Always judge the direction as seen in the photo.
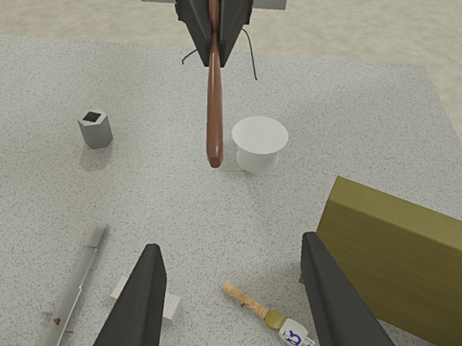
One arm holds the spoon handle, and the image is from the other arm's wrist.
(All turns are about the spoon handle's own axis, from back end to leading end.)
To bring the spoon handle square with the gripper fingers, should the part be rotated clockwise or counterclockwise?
Clockwise
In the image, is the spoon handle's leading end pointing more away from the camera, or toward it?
Toward
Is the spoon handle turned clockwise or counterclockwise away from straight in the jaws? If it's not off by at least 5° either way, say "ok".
Counterclockwise
